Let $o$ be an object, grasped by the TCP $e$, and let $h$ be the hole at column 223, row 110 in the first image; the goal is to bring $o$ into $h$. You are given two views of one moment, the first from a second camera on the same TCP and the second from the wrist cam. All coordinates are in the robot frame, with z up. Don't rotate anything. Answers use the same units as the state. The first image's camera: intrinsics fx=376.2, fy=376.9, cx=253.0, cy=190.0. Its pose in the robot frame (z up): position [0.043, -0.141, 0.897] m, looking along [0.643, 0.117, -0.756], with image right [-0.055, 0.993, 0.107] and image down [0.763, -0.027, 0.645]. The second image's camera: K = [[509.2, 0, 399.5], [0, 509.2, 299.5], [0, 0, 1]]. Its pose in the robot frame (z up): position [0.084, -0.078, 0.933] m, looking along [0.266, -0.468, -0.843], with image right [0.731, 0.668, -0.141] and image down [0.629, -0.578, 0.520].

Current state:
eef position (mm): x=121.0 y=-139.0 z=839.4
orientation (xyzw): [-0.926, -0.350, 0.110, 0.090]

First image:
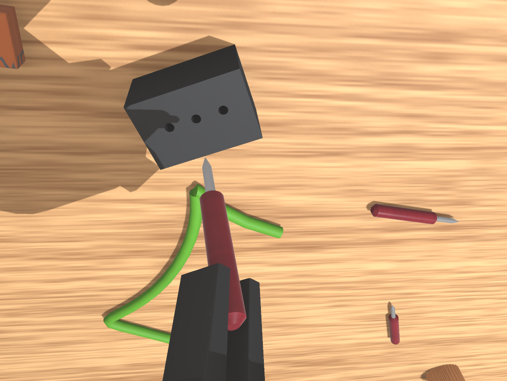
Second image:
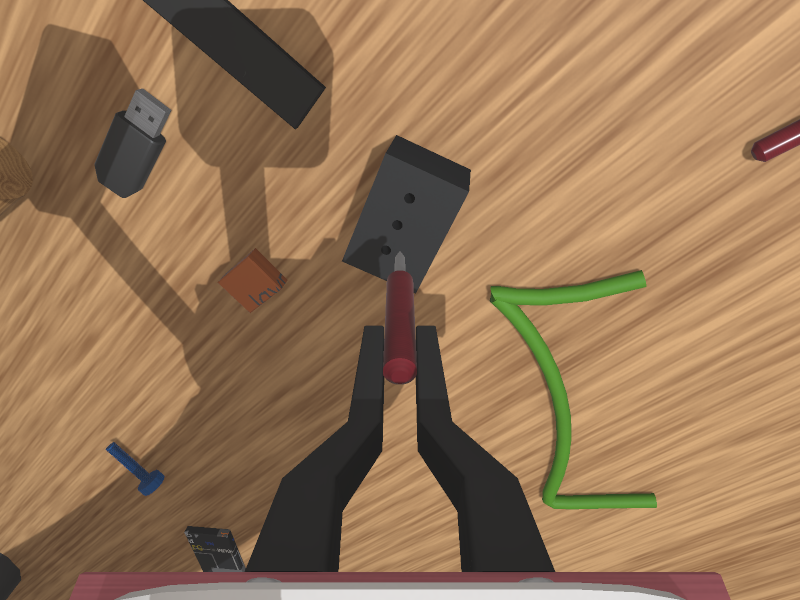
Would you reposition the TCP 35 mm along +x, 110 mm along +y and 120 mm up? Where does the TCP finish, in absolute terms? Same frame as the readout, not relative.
x=156.0 y=-29.0 z=959.4

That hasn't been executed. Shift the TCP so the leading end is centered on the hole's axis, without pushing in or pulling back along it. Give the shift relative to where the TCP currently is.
x=-6.1 y=6.9 z=0.0
